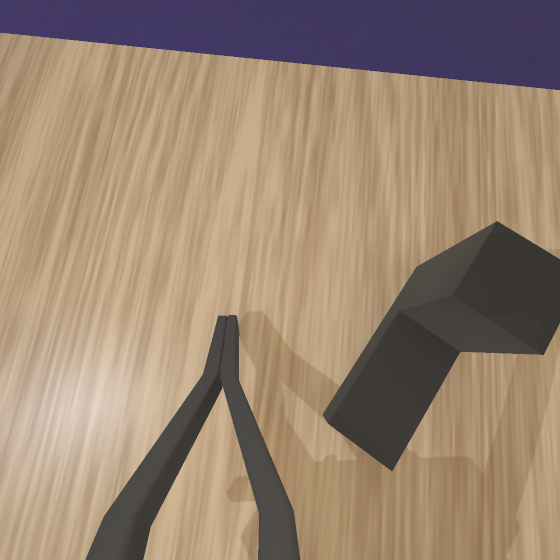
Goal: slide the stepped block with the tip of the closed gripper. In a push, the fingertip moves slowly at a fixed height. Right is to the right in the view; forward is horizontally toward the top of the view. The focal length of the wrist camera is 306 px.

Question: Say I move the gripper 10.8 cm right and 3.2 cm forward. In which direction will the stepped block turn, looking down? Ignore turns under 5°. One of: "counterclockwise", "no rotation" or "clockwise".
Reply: clockwise

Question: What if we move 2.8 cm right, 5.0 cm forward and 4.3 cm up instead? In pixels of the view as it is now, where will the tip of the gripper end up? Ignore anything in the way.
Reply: [296, 167]
